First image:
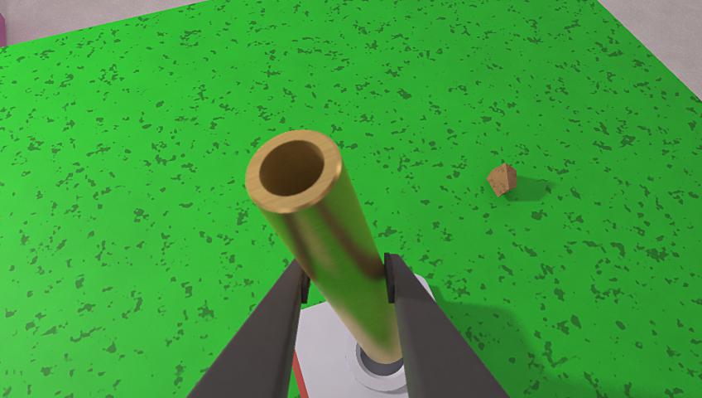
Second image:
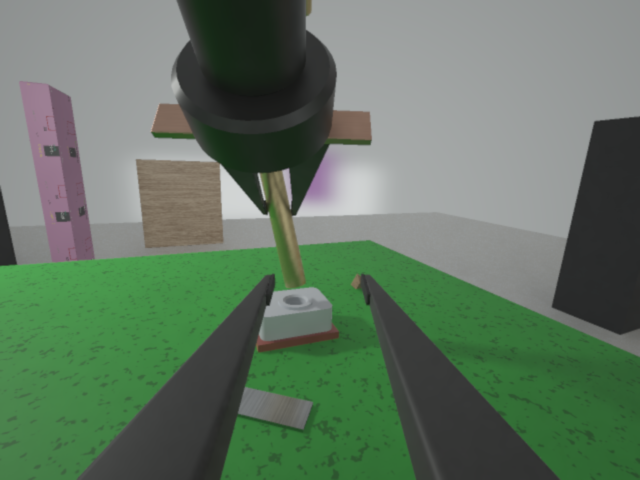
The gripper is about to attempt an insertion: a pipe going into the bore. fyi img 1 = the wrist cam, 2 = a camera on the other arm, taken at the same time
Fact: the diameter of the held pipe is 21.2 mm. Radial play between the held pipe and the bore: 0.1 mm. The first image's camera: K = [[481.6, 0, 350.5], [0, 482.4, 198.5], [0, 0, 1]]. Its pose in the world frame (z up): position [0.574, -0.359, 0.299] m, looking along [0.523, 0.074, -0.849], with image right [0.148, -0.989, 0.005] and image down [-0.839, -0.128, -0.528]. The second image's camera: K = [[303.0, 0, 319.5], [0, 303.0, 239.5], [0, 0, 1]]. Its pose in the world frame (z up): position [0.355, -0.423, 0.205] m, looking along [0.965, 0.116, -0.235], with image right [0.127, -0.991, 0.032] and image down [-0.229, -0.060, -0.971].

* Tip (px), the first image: (385, 338)
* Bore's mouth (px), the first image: (383, 350)
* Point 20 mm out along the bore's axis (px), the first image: (386, 338)
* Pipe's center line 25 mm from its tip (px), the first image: (375, 320)
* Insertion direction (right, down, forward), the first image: [-0.01, 0.53, 0.85]
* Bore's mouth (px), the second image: (295, 299)
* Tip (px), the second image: (295, 283)
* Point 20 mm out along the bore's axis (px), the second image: (295, 281)
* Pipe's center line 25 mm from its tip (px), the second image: (290, 260)
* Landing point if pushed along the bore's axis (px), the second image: (295, 299)
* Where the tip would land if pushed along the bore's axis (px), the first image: (383, 348)
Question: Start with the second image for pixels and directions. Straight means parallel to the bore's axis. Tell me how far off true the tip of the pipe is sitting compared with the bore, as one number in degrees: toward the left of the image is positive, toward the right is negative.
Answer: -13°
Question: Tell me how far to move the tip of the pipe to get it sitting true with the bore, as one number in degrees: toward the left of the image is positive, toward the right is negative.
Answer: 13°
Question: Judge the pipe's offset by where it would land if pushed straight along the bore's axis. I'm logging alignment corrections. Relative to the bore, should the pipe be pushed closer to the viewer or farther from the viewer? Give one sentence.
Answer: It should be pushed closer to the viewer.
